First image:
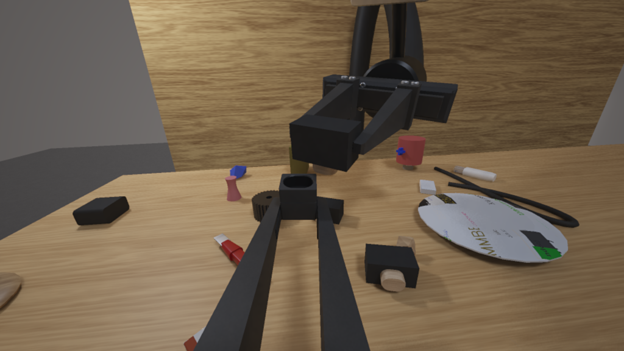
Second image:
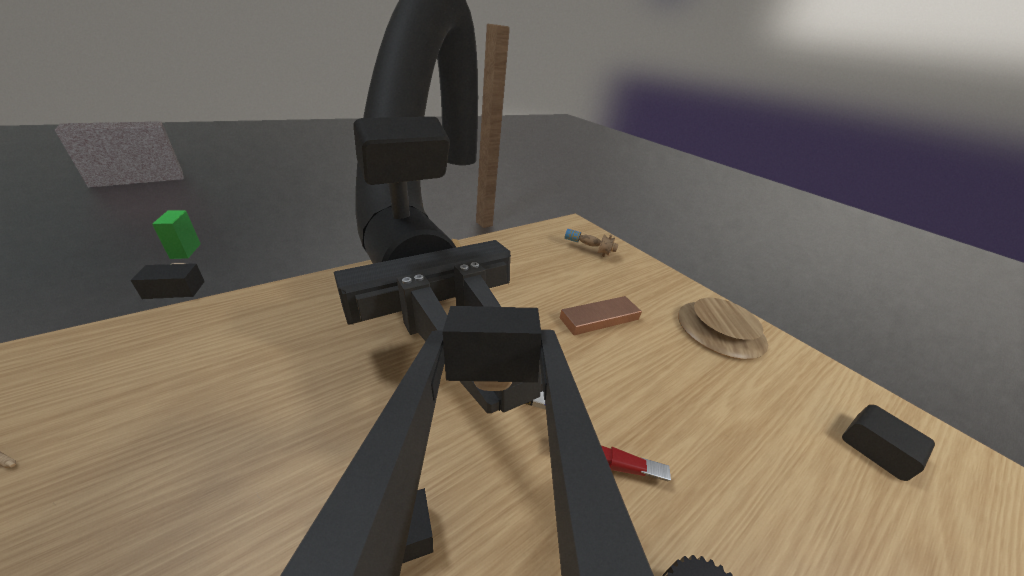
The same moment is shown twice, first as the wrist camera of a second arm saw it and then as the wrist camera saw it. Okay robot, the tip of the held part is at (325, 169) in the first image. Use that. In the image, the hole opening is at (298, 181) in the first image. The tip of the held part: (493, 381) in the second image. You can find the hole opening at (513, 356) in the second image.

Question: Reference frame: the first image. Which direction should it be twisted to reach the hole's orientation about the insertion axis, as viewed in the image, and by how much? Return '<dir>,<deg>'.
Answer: counterclockwise,30
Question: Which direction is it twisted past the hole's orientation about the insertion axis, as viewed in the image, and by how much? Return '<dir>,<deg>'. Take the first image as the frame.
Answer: clockwise,30
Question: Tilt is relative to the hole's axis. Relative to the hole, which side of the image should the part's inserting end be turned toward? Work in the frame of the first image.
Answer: Left
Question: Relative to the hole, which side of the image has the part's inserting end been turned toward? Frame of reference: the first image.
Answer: Right
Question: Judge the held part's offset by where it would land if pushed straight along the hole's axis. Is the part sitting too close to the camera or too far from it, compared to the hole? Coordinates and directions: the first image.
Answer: Too far
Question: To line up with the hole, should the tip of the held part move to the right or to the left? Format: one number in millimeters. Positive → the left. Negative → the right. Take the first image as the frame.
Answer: 16.9
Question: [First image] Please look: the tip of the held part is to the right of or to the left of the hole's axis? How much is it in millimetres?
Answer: 16.9 mm right
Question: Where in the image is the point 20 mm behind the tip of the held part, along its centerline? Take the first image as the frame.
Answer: (325, 140)
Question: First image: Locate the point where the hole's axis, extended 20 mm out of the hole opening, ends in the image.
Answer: (297, 151)
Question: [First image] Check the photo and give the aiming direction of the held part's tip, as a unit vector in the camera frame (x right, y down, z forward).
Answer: [0.04, 0.85, 0.53]
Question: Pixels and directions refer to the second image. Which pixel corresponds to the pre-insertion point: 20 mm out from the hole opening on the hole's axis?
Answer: (512, 320)
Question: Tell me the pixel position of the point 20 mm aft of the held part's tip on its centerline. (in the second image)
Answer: (493, 342)
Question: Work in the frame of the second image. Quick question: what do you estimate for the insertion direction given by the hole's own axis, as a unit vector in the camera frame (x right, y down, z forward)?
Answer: [0.01, 0.89, 0.45]
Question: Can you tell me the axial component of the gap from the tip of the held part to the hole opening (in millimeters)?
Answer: 1.1
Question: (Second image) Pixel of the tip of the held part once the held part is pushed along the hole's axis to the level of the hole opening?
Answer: (493, 383)
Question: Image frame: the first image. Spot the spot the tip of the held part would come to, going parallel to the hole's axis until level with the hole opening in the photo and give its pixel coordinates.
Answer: (325, 171)
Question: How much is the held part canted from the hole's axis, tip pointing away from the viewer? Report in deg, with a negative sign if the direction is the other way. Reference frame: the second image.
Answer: -1
